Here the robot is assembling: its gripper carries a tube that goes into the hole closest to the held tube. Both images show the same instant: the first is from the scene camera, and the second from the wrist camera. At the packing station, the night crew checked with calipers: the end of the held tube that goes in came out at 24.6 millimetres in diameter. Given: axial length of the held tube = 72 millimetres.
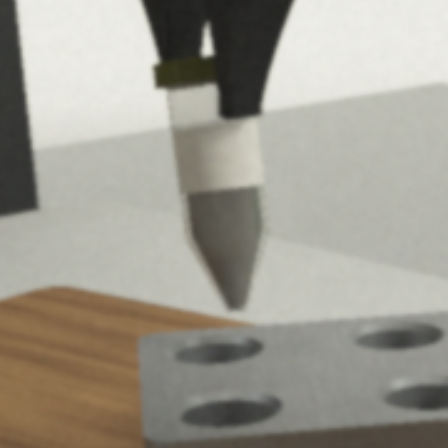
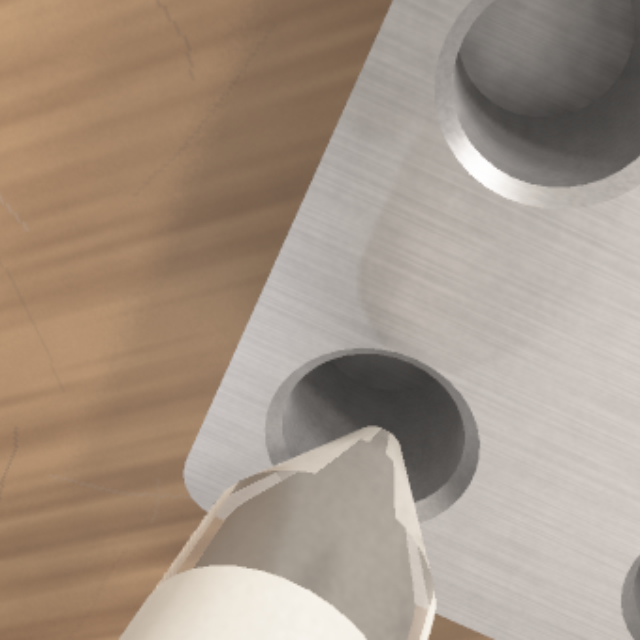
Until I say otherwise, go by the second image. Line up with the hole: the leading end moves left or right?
Left

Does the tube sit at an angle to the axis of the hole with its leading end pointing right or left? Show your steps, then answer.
Leading end at (376, 448)
20 mm back along its center line: (321, 561)
If it were straight, that would be at (356, 570)
The difference has a component of 35.8 px left
At about 9.92 px/mm, that's 35.8 / 9.92 = 3.6 mm
Its back end leans asin(3.6 / 20) = 10° that way, so its leading end points right
Answer: Right

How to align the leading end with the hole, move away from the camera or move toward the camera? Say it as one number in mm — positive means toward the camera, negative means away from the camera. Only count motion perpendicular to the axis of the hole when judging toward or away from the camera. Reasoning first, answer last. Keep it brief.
The second image: leading end at (376, 448), hole at (370, 442)
The first image: leading end at (237, 310), hole at (214, 349)
Let g be the gap along the axis, d the offset away from the second image's camera, and s the offset to the right in the second image
s ≈ 0.9 mm
In the second image it looks 0.5 mm out along the axis: 0.6 g + 0.8 d = 0.5
In the first image it looks 11.0 mm out along the axis: 0.96 g - 0.09 d - 0.28 s = 11.0
Solving: g = 11.0 mm, d = -7.6 mm
Answer: -7.6
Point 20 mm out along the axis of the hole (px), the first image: (210, 283)
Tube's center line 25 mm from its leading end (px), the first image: (226, 224)
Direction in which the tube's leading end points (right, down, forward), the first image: [0.12, 0.97, 0.21]
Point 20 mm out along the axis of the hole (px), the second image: (351, 548)
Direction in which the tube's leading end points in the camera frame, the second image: [0.30, -0.32, 0.90]
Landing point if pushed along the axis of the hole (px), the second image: (385, 397)
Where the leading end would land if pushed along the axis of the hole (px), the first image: (239, 346)
